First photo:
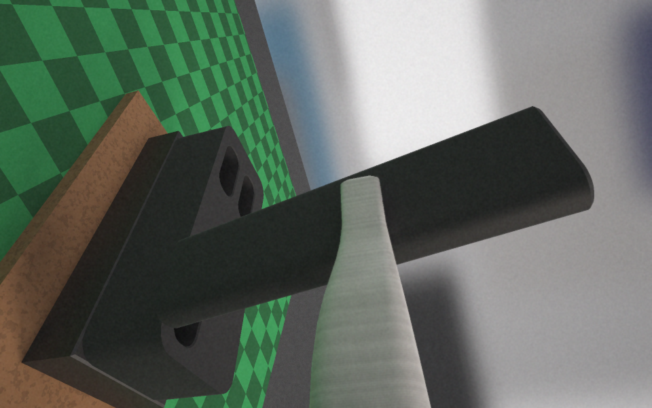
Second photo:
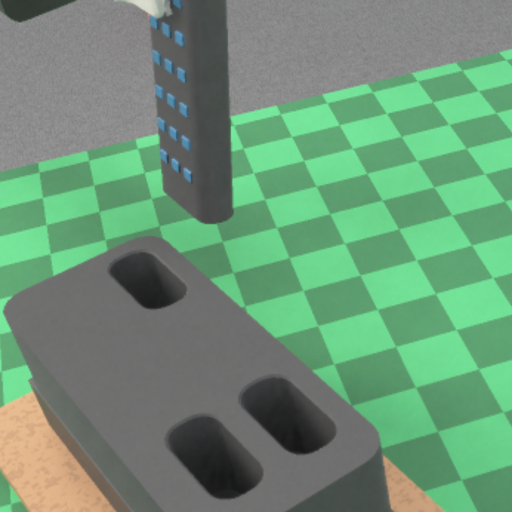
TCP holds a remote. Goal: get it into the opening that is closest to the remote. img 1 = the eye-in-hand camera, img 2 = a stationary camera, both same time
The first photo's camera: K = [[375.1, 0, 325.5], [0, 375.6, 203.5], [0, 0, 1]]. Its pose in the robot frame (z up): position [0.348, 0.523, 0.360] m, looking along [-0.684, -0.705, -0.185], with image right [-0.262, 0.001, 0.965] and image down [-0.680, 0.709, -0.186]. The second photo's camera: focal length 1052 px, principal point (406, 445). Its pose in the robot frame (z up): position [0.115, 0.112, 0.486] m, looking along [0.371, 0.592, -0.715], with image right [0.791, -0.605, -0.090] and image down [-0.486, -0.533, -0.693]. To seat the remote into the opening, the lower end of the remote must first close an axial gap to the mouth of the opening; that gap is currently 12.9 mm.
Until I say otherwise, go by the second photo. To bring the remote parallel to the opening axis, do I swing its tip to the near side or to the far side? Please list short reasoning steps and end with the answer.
If it were straight, the remote would be seen about 59° from end-on
It's seen about 63° from end-on
Its back end leans 63 - 59 = 4° to the far side, so its tip points to the near side
=> Far side
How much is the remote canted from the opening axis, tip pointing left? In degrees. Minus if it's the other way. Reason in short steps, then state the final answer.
Tip at (197, 204)
50 mm back along its center line: (190, 71)
If it were straight, that would be at (164, 78)
The difference has a component of 27.8 px right
At about 2.92 px/mm, that's 27.8 / 2.92 = 9.5 mm
Its back end leans asin(9.5 / 50) = 11° that way, so its tip points left
=> 11
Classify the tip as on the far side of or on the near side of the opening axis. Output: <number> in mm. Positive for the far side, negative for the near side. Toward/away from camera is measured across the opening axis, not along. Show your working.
The second photo: tip at (197, 204), opening at (147, 278)
The first photo: tip at (177, 282), opening at (193, 302)
Let g be the gap along the axis, d the offset away from the second photo's camera, and s the offset to the right in the second photo
s ≈ 25.6 mm
In the second photo it looks 21.1 mm out along the axis: 0.83 g + 0.56 d - 0.02 s = 21.1
In the first photo it looks -5.3 mm out along the axis: 0.85 g - 0.42 d - 0.32 s = -5.3
Solving: g = 13.0 mm, d = 19.4 mm
=> 19.4
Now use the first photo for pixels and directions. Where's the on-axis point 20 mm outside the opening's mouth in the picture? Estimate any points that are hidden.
(233, 296)
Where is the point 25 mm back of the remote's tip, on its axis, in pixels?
(230, 264)
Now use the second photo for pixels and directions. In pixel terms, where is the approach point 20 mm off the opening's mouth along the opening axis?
(132, 232)
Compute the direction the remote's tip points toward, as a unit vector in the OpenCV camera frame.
[-0.07, 0.77, 0.63]
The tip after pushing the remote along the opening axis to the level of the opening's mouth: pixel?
(205, 232)
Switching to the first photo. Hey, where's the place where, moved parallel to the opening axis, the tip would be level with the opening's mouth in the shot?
(148, 286)
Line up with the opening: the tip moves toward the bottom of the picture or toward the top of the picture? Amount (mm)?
9.6 mm down
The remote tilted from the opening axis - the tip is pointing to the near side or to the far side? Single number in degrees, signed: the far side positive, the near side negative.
9
